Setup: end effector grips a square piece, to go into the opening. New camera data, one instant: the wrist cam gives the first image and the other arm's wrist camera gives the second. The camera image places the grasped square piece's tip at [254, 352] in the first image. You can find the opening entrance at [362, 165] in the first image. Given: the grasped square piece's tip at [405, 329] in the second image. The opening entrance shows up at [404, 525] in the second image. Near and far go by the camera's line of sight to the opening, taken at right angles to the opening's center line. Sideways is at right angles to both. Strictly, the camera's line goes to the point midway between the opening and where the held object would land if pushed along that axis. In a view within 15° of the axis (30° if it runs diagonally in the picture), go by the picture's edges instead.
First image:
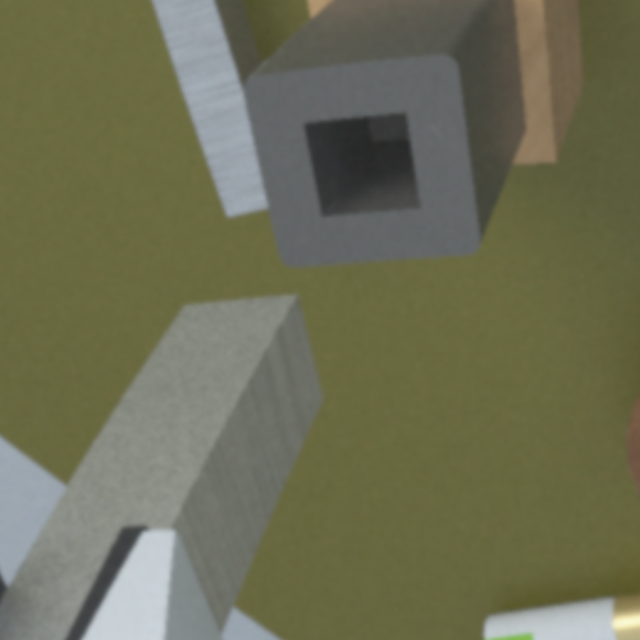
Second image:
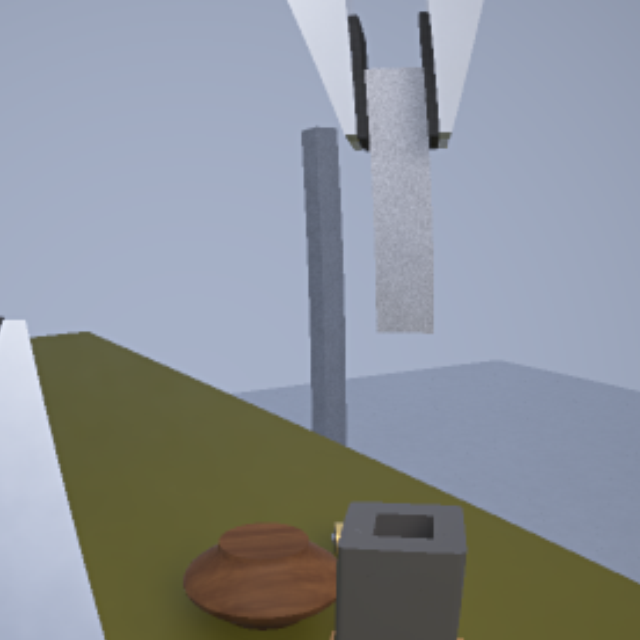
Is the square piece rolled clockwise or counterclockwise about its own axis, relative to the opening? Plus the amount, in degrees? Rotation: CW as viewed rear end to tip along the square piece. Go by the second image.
0°

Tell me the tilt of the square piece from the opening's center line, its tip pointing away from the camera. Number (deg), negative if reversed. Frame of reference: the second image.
0

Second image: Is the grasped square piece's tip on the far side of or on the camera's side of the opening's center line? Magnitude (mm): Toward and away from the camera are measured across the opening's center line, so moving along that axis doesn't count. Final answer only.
0.3 mm to the far side
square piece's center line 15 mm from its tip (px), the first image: [200, 449]
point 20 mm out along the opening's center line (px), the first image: [314, 239]
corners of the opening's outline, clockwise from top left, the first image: [303, 123], [406, 112], [421, 208], [321, 216]
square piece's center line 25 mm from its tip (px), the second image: [403, 205]
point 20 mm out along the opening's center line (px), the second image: [407, 436]
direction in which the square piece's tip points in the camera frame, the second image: [0.06, 0.97, 0.24]
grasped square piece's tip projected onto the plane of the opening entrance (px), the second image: [401, 524]
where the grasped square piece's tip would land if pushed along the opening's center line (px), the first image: [367, 167]

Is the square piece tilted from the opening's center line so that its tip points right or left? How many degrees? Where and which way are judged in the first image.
0°
